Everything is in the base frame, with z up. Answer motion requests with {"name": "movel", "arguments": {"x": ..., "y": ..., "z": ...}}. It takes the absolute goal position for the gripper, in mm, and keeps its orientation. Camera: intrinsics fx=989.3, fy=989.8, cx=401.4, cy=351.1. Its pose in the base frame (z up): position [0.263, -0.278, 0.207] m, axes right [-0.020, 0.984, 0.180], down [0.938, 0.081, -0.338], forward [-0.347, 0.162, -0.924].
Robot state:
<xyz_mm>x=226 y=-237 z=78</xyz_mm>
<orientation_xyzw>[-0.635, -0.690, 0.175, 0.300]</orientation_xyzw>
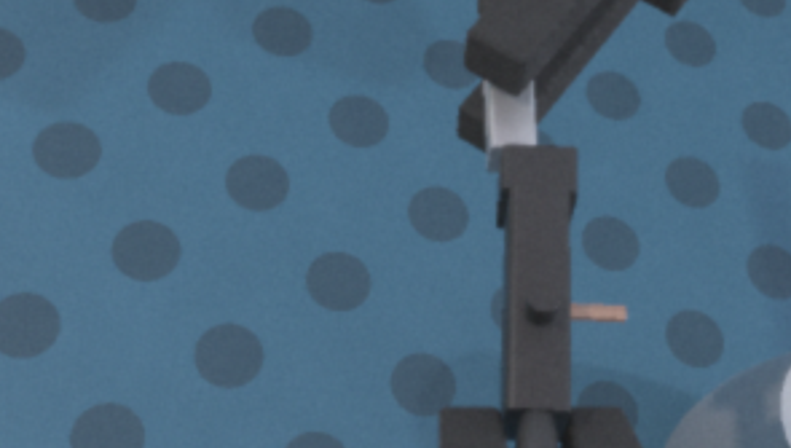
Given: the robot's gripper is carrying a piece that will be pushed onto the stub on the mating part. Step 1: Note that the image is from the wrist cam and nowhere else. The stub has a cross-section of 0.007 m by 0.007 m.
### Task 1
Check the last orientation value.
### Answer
[-0.635, -0.690, 0.175, 0.300]

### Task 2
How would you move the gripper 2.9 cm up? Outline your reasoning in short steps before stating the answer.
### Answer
Now at x=226 y=-237 z=78
Move by x=0 y=0 z=29
x: 226 + 0 = 226
y: -237 + 0 = -237
z: 78 + 29 = 107
Answer: {"name": "movel", "arguments": {"x": 226, "y": -237, "z": 107}}
